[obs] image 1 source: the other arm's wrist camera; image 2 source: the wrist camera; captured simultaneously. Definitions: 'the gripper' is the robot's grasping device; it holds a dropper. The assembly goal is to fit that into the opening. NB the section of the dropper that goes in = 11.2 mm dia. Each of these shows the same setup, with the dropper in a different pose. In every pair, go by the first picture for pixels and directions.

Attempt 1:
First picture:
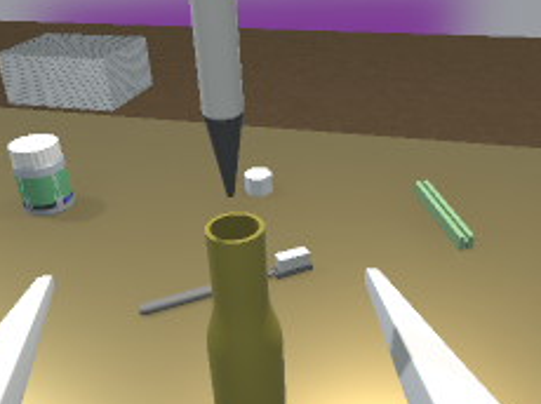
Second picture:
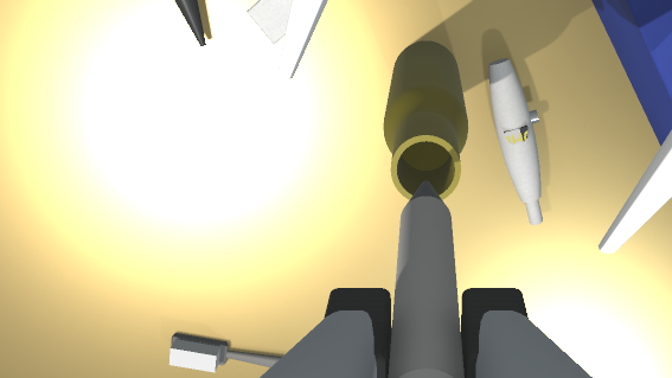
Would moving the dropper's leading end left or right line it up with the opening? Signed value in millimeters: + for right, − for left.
0.3
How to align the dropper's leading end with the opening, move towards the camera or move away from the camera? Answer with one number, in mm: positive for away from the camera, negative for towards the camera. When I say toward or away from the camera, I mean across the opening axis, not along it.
-0.5
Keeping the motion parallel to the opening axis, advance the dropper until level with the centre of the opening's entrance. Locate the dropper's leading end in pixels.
(233, 226)

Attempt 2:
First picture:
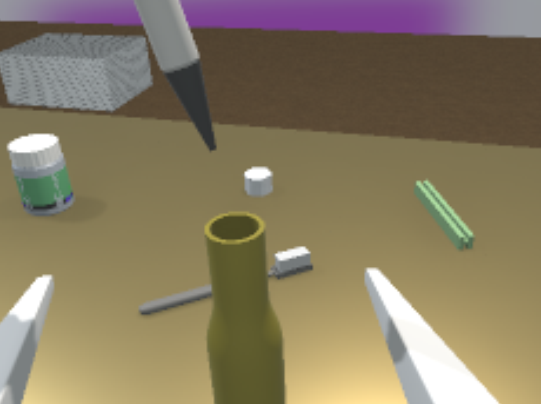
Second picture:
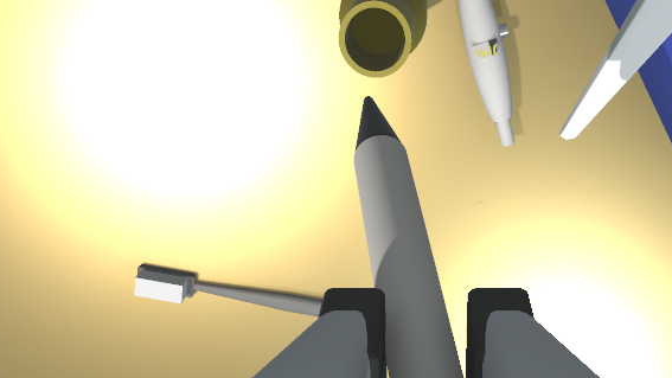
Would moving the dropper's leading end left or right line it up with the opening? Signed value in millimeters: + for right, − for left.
4.2
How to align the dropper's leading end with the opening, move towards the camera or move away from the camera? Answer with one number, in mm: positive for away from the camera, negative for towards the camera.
-9.6
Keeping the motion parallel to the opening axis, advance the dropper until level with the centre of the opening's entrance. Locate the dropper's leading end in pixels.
(219, 213)

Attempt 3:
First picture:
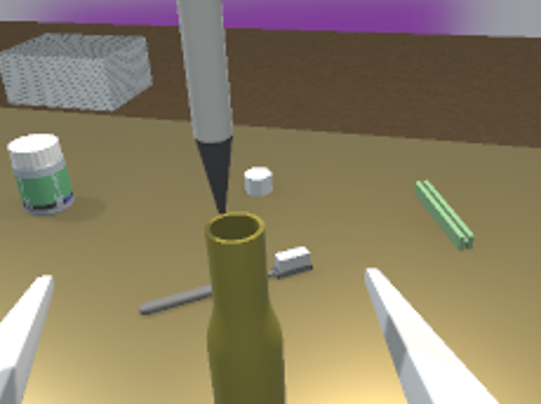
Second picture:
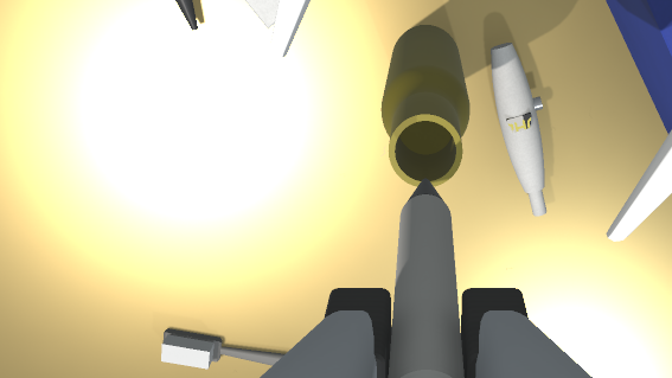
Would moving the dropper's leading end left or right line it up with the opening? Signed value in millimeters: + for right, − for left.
3.5
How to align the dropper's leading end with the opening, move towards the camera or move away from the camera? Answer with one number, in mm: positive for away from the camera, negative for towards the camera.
-6.6
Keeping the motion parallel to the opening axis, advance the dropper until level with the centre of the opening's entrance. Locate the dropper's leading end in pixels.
(222, 217)

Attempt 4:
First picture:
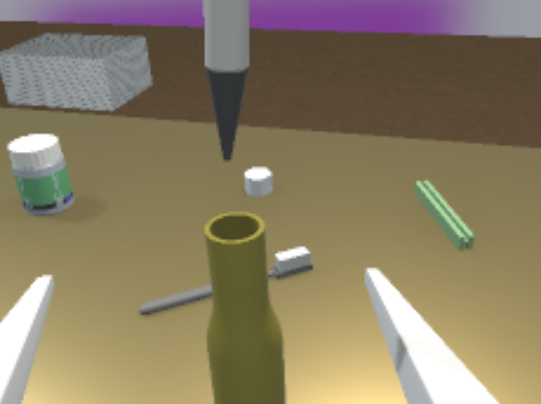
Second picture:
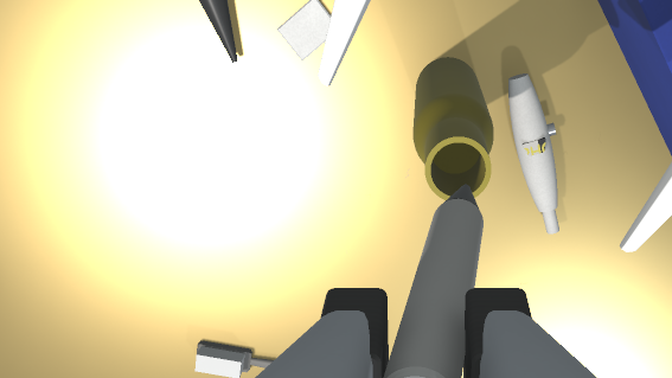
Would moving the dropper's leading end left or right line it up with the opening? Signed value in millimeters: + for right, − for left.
0.4
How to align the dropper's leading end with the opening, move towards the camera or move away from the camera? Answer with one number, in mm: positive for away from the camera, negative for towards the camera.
1.7
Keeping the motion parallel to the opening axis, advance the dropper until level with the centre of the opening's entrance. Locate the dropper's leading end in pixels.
(233, 229)

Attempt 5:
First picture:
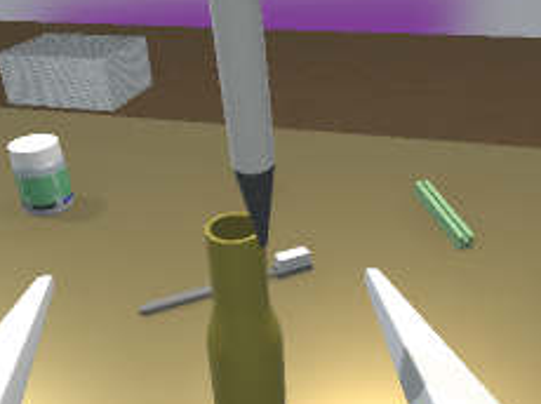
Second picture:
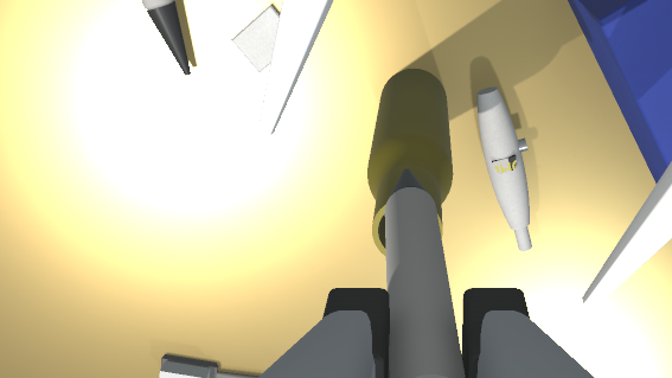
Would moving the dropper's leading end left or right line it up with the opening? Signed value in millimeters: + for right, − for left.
-8.2
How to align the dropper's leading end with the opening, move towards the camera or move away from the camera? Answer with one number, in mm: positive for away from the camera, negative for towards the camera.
14.4
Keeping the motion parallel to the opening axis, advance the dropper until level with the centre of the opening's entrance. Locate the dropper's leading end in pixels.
(263, 250)
